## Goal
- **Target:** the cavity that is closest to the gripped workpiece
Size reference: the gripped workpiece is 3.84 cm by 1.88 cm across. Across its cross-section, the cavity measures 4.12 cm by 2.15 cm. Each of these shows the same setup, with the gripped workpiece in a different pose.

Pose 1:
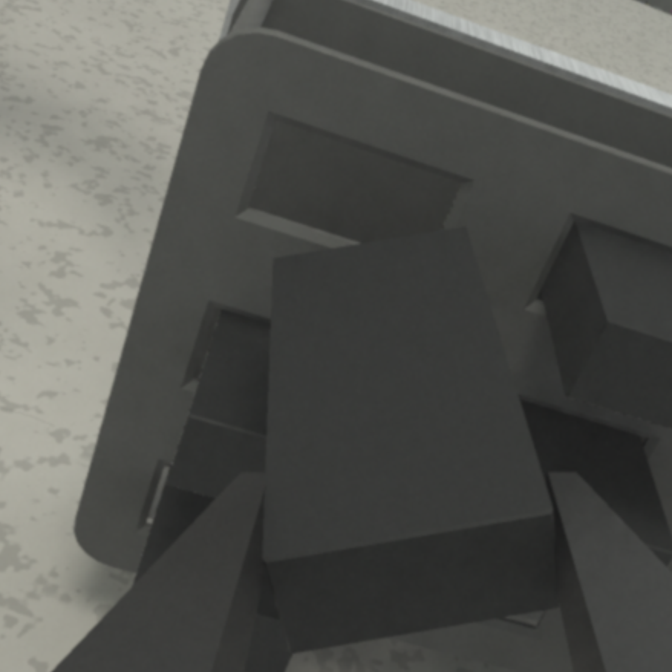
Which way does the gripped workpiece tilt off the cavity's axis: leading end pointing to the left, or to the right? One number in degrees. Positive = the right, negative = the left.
-6
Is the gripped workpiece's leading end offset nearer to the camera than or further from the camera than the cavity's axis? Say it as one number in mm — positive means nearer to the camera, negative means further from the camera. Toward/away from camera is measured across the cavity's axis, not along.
-10
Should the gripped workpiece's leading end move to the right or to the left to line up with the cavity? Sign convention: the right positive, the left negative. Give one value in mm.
-6
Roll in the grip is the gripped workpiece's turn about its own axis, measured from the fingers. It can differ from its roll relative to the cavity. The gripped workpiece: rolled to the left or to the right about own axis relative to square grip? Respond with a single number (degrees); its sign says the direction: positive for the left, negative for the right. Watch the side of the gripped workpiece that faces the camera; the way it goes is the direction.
8
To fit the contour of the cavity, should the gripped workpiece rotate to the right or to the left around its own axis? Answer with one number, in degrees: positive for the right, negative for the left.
28
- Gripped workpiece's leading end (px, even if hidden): (376, 281)
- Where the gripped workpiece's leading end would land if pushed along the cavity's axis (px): (379, 241)
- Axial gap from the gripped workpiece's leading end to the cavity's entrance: 18 mm

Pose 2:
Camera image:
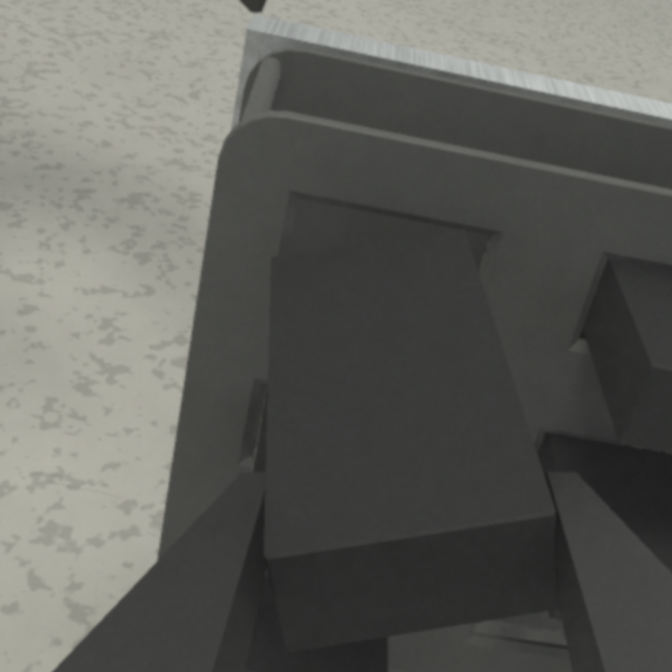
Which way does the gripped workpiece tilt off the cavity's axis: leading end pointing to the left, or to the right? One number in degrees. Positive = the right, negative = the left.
-5
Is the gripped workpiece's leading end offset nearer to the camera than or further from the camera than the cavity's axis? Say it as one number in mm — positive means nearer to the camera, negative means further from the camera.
2
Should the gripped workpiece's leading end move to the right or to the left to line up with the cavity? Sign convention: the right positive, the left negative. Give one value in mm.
2
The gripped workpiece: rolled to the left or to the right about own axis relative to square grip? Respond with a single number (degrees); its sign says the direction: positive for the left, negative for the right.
6
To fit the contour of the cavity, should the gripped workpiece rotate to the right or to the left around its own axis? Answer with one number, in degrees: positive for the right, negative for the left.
19
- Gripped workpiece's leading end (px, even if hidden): (373, 282)
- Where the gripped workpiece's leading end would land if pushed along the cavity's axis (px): (374, 255)
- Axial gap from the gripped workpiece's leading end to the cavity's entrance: 11 mm

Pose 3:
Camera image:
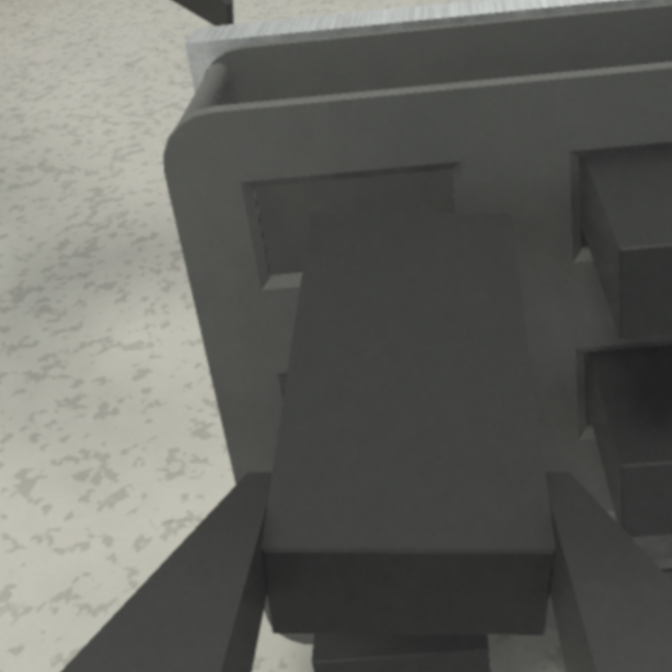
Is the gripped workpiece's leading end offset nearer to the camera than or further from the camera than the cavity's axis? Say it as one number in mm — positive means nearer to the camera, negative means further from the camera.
1
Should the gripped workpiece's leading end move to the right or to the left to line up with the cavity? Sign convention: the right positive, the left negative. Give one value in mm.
-11
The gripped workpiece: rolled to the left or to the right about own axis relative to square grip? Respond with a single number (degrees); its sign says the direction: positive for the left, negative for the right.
0
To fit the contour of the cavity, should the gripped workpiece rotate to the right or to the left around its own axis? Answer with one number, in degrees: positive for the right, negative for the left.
-6
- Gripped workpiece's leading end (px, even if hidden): (411, 251)
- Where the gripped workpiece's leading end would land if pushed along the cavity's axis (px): (410, 224)
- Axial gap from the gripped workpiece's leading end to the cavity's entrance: 12 mm

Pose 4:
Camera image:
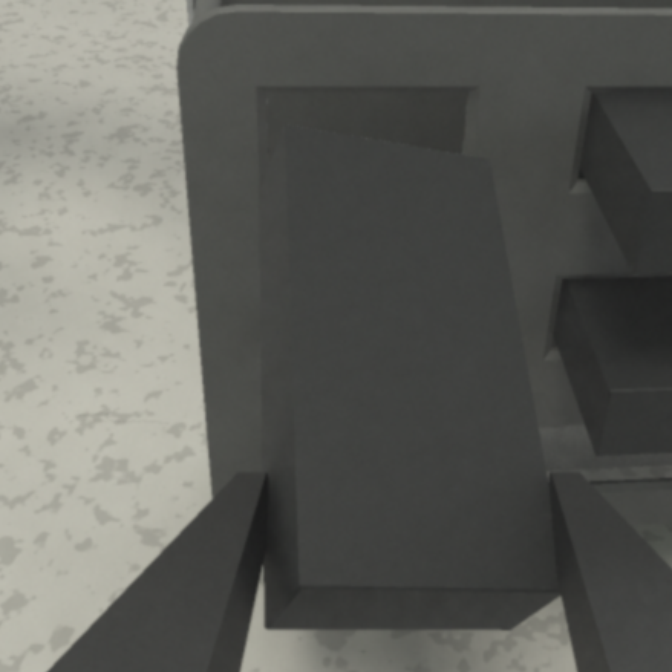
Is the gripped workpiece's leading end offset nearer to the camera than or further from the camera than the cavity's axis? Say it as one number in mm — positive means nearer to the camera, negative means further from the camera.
7
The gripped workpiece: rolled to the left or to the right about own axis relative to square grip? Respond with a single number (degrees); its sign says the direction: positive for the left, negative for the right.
-20
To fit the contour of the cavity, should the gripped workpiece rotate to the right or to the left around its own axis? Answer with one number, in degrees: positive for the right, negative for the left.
-15
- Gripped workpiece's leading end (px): (373, 173)
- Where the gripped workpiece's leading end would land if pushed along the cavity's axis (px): (364, 113)
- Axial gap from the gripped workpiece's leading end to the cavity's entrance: 25 mm

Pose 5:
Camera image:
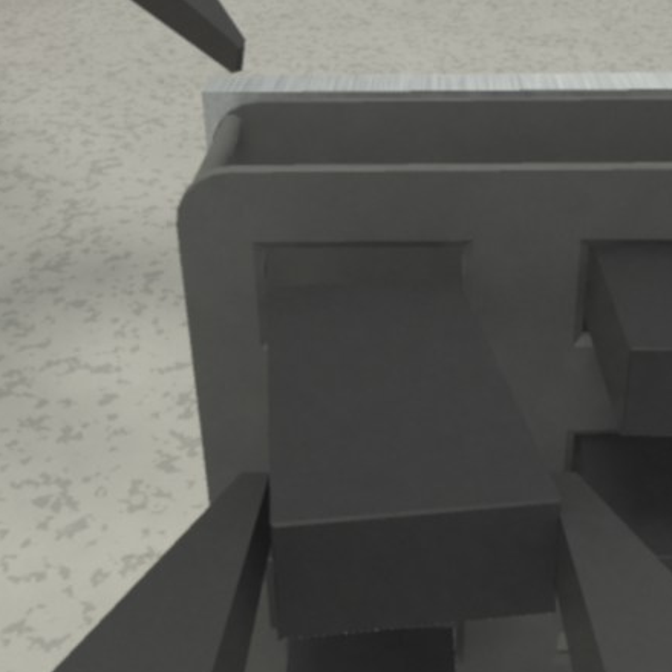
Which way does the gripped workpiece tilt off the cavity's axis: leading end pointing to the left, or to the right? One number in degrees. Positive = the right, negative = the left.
-7
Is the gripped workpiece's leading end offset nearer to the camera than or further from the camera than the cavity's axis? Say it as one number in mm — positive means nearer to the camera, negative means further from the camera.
-3
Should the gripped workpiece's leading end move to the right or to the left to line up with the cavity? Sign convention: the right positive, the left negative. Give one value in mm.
0
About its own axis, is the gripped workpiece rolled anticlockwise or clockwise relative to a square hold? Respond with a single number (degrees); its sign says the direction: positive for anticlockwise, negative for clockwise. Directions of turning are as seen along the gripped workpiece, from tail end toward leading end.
0
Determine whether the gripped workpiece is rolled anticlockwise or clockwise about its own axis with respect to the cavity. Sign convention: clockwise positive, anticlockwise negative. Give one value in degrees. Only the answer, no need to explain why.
0
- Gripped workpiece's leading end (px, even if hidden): (363, 323)
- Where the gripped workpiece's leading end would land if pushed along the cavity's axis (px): (364, 307)
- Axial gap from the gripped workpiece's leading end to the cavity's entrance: 7 mm

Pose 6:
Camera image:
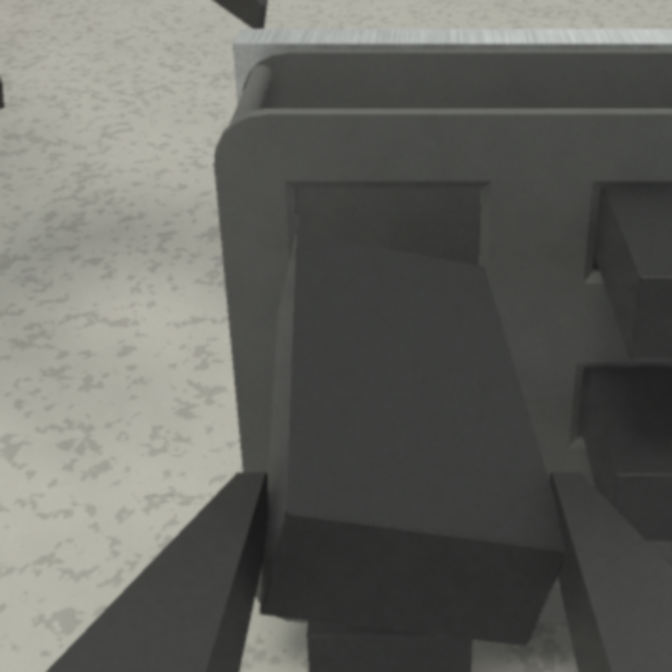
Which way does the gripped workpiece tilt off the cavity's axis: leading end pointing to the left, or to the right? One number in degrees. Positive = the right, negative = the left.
-5
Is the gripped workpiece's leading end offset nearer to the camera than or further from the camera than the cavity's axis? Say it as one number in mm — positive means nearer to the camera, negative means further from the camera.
0
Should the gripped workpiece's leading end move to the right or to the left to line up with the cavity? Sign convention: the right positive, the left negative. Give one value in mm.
1
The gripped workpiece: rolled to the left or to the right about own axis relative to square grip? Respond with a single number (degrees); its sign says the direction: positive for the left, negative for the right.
-14
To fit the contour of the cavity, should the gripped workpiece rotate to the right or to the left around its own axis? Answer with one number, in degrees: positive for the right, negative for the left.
-14
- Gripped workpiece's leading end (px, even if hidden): (380, 288)
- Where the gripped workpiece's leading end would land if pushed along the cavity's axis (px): (383, 234)
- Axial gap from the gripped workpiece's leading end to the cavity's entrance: 24 mm

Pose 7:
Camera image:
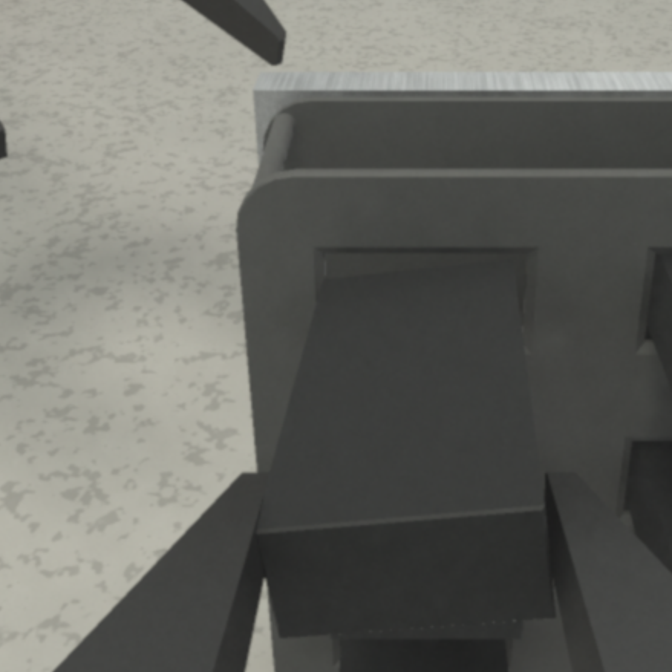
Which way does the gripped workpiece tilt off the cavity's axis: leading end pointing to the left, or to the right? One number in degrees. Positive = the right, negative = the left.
2
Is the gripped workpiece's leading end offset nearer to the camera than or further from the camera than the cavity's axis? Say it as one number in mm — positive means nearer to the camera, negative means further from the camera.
-1
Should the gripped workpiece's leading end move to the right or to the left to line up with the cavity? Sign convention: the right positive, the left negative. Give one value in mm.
0
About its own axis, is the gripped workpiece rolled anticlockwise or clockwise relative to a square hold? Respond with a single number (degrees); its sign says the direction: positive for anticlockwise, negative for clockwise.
8
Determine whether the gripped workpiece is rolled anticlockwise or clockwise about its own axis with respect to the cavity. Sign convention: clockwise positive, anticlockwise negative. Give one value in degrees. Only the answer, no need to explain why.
-8
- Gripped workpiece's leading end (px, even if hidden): (423, 309)
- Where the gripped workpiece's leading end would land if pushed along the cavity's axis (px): (423, 304)
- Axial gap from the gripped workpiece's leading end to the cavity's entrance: 2 mm

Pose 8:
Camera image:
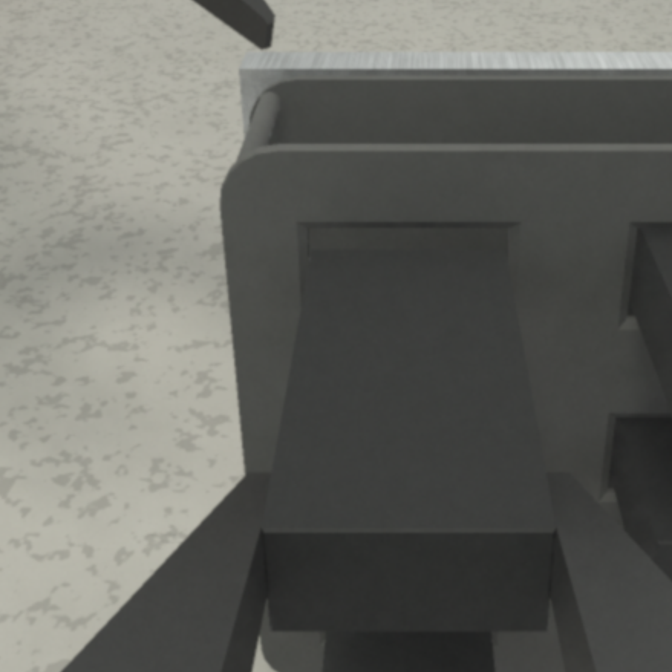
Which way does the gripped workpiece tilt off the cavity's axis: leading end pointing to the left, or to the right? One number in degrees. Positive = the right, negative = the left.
0
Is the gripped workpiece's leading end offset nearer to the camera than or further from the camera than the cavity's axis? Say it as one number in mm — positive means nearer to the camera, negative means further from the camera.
0
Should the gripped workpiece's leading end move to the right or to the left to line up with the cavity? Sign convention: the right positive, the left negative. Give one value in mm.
0
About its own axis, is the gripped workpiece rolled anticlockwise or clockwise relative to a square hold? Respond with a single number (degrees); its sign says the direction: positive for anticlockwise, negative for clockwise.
0
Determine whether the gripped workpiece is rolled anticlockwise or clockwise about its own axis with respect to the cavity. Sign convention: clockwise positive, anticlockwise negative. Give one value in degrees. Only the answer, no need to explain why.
0
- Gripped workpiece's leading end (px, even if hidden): (408, 289)
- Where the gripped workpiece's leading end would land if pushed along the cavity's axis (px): (408, 277)
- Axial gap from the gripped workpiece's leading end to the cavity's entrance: 5 mm
